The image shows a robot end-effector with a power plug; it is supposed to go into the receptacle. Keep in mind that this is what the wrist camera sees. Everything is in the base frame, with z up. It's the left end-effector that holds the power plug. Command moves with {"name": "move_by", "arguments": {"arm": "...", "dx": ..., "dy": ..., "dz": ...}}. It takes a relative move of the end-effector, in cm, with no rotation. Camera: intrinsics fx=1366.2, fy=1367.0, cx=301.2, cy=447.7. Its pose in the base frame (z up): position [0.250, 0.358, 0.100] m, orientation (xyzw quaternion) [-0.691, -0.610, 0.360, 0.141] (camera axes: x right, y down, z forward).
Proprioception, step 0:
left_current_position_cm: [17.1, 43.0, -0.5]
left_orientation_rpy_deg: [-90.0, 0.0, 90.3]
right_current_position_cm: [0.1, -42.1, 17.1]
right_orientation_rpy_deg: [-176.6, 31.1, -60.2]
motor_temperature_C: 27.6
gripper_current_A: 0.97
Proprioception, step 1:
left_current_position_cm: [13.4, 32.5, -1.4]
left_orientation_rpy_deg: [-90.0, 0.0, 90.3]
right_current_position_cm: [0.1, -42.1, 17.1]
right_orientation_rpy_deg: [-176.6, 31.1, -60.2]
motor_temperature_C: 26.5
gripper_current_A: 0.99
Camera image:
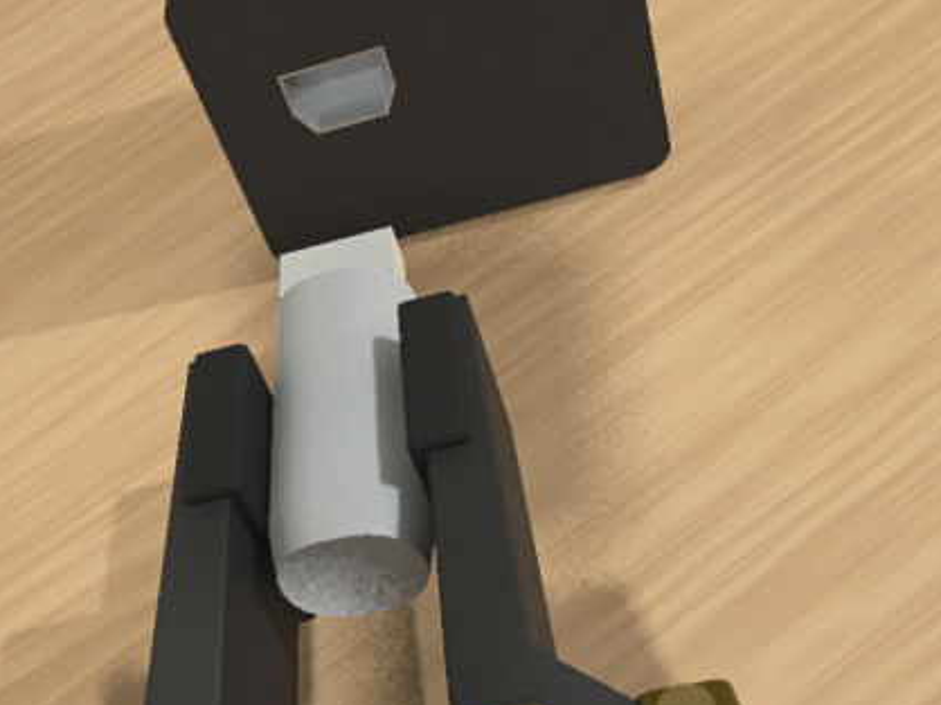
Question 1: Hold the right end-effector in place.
{"name": "move_by", "arguments": {"arm": "right", "dx": 0.0, "dy": 0.0, "dz": 0.0}}
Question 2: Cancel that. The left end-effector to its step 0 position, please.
{"name": "move_by", "arguments": {"arm": "left", "dx": 3.7, "dy": 10.5, "dz": 0.9}}
